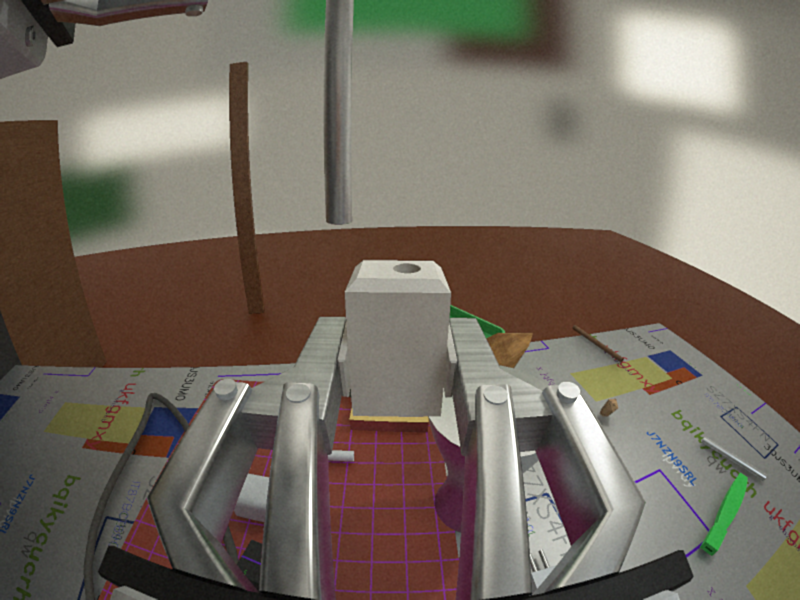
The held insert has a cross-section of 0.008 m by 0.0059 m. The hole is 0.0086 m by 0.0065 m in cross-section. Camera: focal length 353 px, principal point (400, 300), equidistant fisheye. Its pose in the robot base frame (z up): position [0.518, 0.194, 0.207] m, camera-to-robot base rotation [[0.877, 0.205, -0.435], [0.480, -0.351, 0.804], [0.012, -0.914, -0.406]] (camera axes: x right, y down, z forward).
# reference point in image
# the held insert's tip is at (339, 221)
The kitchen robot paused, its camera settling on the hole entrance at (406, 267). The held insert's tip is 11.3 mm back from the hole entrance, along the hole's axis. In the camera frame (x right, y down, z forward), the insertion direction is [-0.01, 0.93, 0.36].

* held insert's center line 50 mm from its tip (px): (339, 5)
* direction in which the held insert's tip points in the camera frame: [-0.02, 0.91, 0.42]
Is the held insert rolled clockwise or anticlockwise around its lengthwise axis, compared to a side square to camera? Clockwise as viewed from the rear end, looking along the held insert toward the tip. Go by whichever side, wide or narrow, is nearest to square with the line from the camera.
anticlockwise
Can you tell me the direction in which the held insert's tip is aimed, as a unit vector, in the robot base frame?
[-0.01, 0.01, -1.00]
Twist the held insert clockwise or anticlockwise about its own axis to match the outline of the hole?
clockwise
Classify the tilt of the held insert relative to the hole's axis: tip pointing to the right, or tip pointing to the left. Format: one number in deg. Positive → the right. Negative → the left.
0
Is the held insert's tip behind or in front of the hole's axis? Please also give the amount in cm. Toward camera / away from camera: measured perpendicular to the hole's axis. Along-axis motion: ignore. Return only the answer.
in front, 0.04 cm
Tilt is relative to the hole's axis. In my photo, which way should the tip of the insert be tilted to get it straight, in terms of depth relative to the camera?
Toward the camera
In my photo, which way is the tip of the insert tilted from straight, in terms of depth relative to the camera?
Away from the camera
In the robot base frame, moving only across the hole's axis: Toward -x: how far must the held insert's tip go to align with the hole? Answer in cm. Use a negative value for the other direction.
-1.28
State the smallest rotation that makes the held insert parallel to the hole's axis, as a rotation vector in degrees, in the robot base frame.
[-3, -2, 0]
